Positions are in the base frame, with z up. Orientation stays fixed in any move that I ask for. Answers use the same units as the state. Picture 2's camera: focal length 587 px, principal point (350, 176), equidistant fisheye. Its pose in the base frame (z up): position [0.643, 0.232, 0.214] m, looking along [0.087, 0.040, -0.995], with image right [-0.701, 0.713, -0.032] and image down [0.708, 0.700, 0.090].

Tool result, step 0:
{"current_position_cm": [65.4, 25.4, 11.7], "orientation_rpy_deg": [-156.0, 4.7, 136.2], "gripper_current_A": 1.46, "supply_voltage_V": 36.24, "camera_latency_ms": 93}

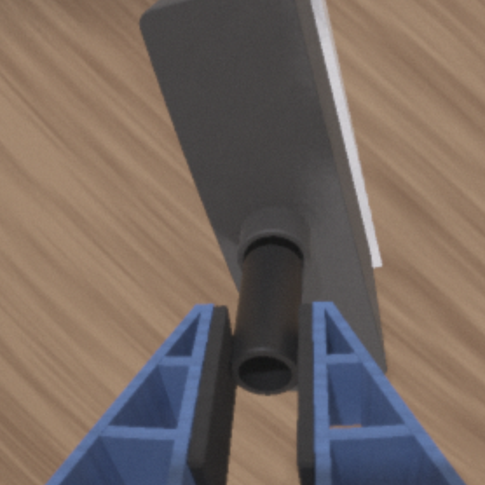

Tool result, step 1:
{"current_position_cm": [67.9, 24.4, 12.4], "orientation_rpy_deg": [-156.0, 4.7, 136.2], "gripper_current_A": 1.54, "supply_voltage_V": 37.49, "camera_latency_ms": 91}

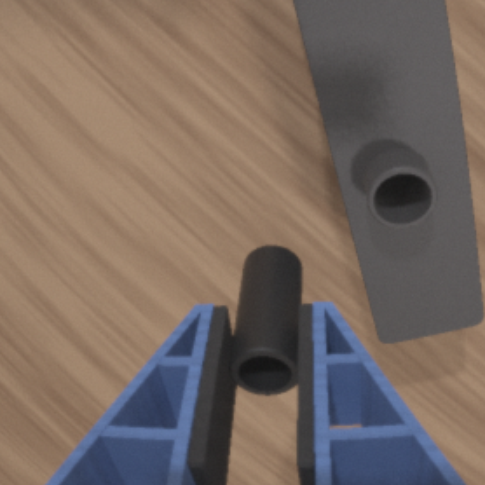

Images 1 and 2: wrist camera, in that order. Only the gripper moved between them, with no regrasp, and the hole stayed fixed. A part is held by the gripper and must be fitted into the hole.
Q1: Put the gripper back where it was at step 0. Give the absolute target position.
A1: [65.4, 25.4, 11.7]

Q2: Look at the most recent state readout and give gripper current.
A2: 1.54 A
